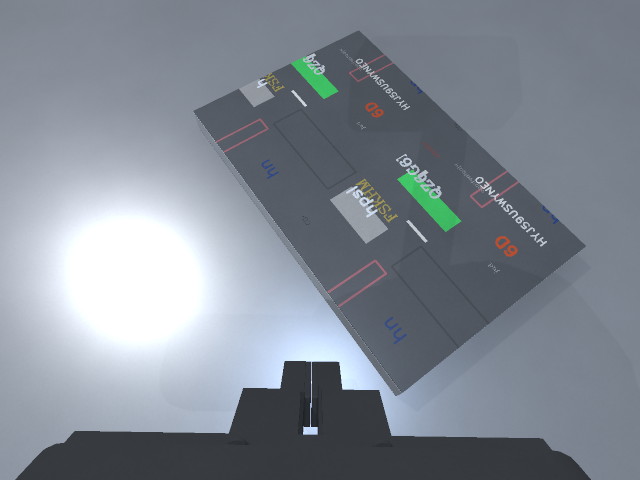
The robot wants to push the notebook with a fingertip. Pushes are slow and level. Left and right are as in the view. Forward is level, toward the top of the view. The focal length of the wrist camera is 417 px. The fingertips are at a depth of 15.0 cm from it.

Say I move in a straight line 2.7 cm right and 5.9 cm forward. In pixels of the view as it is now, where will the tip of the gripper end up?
(377, 228)

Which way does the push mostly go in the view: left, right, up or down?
up

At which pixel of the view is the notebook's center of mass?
(374, 181)

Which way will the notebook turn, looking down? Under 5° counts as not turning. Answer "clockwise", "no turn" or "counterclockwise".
counterclockwise

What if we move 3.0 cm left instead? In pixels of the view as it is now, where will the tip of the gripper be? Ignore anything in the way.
(226, 374)

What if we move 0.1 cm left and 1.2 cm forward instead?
(310, 341)

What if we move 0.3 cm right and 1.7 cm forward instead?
(320, 328)
